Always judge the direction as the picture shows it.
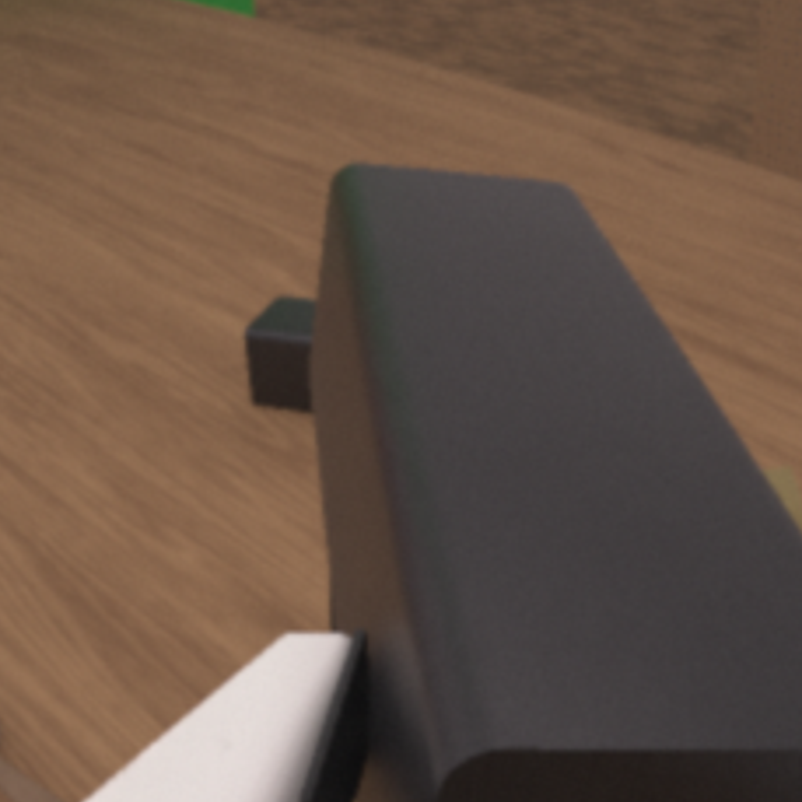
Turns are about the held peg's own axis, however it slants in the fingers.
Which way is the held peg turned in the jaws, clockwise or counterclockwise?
clockwise
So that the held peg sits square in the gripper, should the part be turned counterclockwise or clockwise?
counterclockwise
